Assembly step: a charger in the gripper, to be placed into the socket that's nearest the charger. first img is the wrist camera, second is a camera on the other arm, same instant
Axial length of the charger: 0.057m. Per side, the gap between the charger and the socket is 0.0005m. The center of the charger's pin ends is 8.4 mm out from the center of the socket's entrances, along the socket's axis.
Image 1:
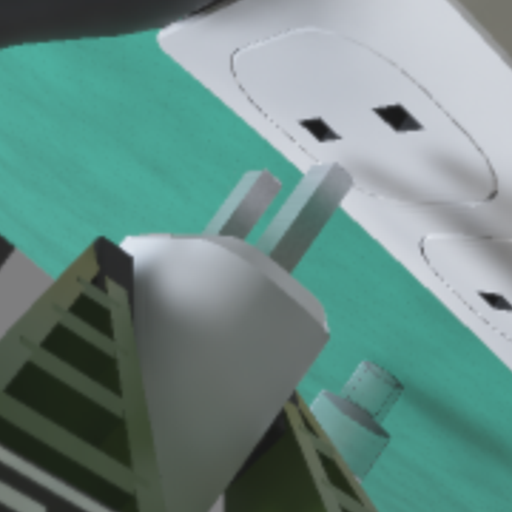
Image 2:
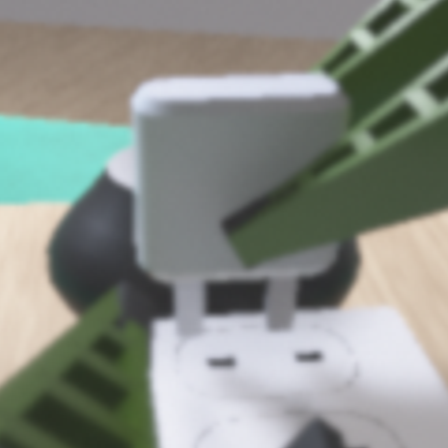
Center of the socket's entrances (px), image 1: (356, 124)
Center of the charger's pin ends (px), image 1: (298, 173)
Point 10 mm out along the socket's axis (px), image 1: (317, 179)
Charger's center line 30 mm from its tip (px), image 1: (179, 340)
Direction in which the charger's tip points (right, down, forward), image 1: [0.58, -0.81, 0.06]
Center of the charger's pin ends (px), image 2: (234, 331)
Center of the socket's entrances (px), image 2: (265, 359)
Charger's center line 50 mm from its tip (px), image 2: (239, 121)
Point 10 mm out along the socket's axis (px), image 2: (267, 323)
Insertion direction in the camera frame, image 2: [0.01, 0.82, 0.57]
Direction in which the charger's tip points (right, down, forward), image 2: [0.01, 0.83, 0.56]
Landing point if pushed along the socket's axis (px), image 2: (233, 362)
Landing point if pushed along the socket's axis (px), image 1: (329, 129)
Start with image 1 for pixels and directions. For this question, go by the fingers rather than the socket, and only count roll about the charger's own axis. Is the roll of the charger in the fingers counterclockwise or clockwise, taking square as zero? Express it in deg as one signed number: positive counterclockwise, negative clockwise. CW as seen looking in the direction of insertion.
0
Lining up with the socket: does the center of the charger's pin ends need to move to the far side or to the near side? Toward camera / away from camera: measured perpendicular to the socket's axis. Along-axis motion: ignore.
Near side
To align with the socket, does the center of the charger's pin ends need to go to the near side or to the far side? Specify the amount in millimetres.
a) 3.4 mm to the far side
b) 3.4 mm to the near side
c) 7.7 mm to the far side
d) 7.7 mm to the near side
d
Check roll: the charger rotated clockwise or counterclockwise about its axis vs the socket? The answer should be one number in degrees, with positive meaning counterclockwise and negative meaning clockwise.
0
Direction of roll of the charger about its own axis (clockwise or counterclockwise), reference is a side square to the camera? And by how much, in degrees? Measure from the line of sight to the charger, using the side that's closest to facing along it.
Clockwise, 20 degrees
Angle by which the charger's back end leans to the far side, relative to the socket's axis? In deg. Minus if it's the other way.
0
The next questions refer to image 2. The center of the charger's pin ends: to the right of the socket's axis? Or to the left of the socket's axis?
Left
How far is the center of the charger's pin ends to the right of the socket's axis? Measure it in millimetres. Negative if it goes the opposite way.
-8.0
